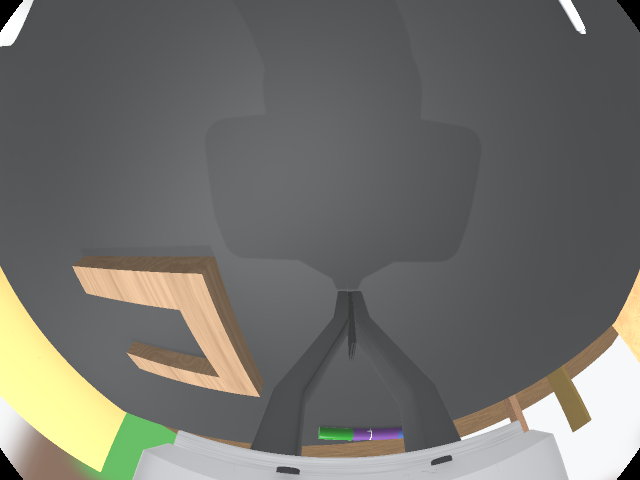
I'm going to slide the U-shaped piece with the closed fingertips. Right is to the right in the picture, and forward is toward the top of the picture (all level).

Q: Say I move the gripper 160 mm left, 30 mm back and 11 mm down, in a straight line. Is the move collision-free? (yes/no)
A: no

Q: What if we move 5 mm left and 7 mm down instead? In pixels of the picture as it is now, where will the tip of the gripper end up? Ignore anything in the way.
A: (337, 291)

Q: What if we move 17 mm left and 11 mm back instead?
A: (313, 316)

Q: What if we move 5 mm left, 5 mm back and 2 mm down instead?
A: (338, 305)

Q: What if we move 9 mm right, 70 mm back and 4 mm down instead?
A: (353, 371)

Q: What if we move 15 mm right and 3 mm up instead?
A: (380, 305)
